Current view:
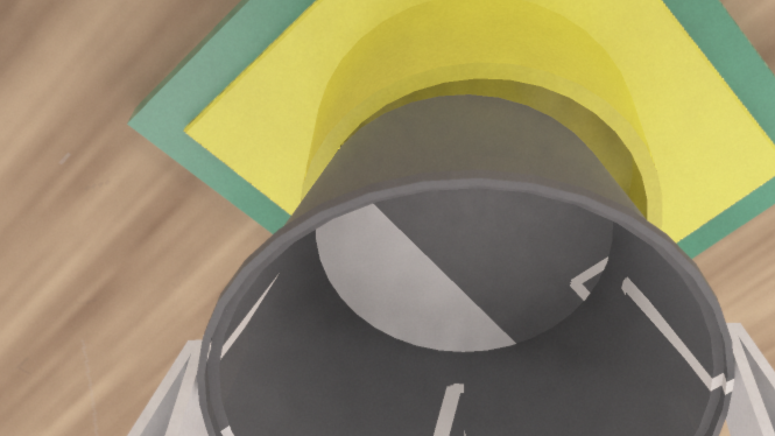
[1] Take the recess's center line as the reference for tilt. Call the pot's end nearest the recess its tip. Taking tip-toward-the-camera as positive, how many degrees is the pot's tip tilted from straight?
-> -2 degrees
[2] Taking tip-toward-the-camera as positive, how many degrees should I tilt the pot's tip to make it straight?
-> 2 degrees
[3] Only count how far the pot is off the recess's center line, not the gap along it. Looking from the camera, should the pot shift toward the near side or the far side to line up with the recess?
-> Far side
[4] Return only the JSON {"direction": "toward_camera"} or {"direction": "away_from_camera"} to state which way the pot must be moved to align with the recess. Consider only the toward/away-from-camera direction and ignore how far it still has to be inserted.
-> {"direction": "away_from_camera"}
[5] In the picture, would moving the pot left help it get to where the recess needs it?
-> No
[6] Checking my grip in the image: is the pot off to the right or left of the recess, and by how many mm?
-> Left, 3.2 mm
